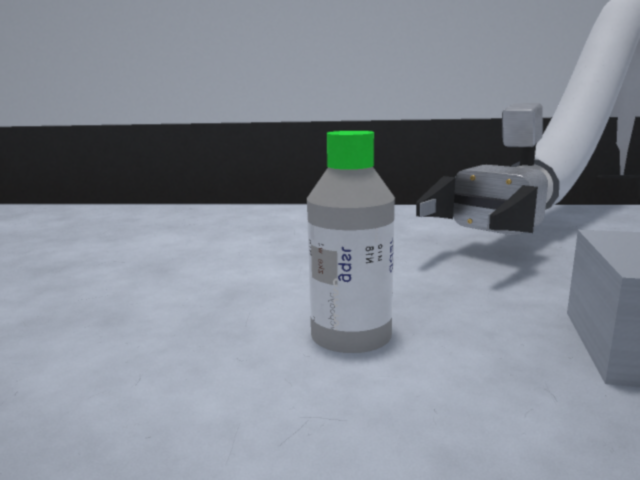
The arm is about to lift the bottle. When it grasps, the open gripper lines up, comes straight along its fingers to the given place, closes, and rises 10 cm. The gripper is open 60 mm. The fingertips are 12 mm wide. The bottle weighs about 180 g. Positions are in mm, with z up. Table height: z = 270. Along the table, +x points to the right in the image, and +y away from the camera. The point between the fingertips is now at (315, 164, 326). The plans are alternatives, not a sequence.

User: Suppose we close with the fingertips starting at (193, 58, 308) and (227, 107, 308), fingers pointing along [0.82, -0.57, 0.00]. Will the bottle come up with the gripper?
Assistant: No

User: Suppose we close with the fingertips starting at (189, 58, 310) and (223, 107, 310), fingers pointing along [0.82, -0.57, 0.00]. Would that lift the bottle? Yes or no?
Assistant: No

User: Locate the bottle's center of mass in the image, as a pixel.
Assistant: (350, 254)
